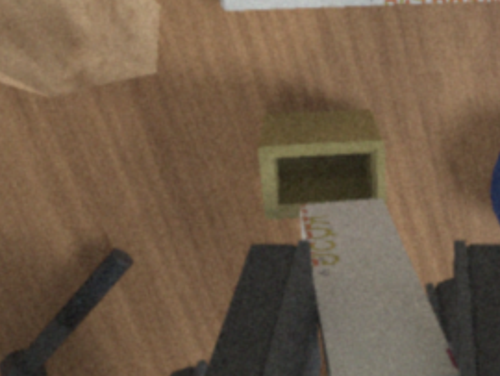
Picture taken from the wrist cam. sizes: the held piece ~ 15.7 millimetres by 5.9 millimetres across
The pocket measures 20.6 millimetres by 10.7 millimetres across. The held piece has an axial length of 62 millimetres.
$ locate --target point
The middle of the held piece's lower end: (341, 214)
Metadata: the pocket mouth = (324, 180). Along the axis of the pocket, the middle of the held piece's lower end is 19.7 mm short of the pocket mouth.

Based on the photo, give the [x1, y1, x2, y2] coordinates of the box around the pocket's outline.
[272, 153, 373, 207]

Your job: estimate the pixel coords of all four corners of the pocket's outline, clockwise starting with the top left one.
(272, 159), (371, 153), (373, 201), (277, 207)

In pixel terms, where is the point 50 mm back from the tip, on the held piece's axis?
(383, 352)

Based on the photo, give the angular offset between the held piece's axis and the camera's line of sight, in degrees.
23.0°

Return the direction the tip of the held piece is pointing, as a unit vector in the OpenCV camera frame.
[-0.21, -0.44, 0.88]

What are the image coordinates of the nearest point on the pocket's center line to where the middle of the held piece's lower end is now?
(328, 215)

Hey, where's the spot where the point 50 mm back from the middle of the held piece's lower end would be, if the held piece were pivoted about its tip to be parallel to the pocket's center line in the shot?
(362, 354)

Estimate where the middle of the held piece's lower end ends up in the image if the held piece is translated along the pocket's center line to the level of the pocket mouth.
(336, 179)

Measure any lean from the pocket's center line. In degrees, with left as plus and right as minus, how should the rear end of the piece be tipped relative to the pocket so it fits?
+3.3°

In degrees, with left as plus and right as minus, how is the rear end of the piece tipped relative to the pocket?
-3.3°

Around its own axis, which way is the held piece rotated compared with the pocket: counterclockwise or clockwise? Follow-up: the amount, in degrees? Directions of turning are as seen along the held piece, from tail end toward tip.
counterclockwise, 0.2°

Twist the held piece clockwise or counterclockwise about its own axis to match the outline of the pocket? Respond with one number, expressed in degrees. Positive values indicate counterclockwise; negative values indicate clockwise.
-0.2

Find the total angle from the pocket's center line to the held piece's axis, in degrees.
3.3°
